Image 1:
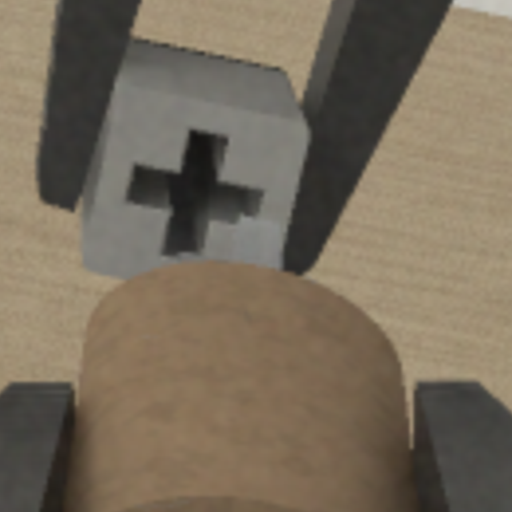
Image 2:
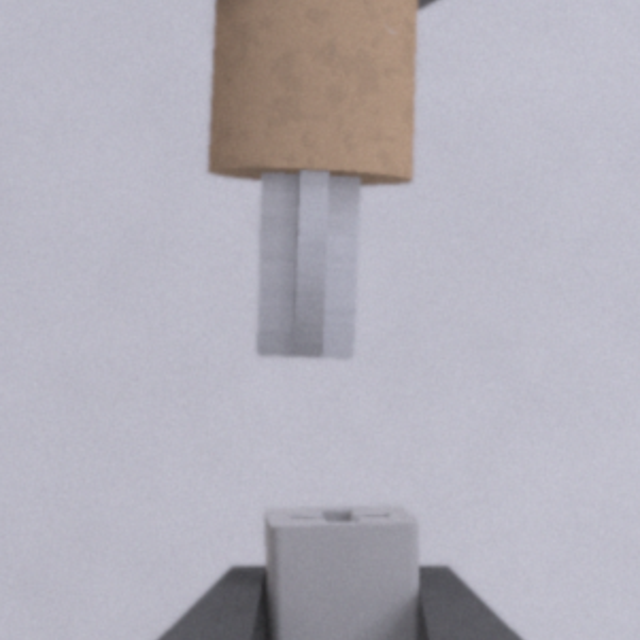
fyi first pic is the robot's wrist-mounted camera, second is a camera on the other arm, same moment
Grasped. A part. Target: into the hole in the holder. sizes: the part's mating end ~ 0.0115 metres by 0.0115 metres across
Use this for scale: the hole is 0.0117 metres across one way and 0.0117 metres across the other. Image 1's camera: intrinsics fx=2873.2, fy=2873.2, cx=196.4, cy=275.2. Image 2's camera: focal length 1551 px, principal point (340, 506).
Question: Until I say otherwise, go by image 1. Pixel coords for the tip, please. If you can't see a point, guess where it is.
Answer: (243, 283)

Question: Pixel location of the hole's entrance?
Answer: (195, 197)

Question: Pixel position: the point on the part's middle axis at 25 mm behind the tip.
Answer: (244, 378)

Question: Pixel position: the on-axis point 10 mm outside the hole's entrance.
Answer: (200, 225)

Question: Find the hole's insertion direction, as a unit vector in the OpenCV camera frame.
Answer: [-0.04, -0.26, 0.96]

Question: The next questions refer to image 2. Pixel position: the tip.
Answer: (304, 357)

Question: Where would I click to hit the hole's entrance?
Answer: (338, 515)

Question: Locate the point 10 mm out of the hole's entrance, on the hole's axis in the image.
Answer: (337, 432)

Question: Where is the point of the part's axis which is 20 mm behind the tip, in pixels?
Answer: (310, 187)

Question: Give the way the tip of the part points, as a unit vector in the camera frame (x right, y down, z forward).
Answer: [-0.04, 1.00, 0.09]

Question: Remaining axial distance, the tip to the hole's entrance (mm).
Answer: 18.9 mm

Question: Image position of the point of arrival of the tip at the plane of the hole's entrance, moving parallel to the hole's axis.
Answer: (307, 514)

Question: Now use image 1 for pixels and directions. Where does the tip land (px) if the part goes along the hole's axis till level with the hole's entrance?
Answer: (231, 226)

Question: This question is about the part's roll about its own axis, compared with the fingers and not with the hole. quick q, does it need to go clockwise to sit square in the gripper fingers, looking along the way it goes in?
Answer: no

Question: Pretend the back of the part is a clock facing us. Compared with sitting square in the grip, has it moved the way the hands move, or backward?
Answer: It has moved the way the hands move, 13°.

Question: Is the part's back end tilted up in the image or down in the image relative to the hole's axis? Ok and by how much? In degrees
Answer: 1° down

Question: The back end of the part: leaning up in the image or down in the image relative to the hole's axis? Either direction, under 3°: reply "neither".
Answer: neither

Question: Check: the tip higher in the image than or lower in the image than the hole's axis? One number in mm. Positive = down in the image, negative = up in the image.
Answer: +2.6

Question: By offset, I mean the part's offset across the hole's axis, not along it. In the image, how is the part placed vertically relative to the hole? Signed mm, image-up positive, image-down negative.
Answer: -2.6 mm

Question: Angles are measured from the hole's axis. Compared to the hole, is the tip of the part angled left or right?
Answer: Right.

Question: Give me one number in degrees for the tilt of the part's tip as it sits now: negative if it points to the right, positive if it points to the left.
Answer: -3°

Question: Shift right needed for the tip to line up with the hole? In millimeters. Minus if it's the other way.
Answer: -3.2

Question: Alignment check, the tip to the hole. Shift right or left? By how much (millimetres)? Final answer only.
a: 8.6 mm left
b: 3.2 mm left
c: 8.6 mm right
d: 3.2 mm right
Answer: b
